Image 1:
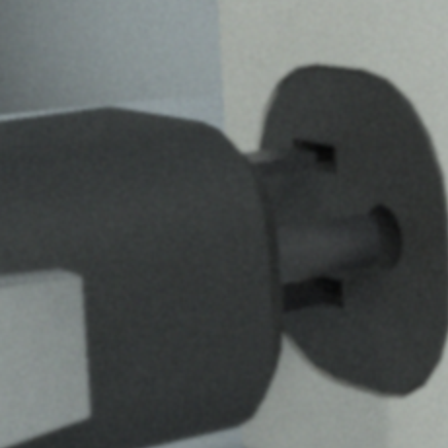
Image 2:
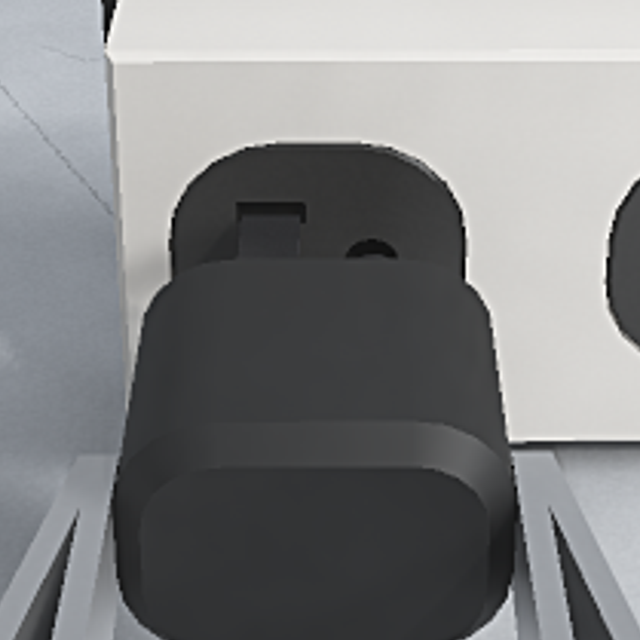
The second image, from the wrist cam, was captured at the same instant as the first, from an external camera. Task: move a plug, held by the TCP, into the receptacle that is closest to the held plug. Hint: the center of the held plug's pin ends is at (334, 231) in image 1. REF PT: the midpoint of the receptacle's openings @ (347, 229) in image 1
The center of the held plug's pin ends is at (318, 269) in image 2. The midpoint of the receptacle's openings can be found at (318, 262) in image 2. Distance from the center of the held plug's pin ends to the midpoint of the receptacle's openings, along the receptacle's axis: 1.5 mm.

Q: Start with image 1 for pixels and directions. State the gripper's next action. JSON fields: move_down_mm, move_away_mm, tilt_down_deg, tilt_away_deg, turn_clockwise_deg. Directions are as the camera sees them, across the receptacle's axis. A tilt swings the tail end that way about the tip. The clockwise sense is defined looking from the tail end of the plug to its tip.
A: {"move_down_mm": 0.0, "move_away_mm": 0.1, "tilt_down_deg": 0, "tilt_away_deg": 0, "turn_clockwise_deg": 0}
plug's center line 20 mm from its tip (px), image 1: (141, 266)
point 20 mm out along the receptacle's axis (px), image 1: (155, 262)
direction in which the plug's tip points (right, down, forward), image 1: [0.79, -0.10, 0.60]
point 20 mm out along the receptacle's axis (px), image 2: (316, 373)
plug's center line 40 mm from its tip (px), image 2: (315, 523)
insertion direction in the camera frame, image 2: [-0.02, -0.41, 0.91]
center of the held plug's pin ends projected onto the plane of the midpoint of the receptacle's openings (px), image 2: (318, 262)
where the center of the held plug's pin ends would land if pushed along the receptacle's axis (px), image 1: (348, 228)
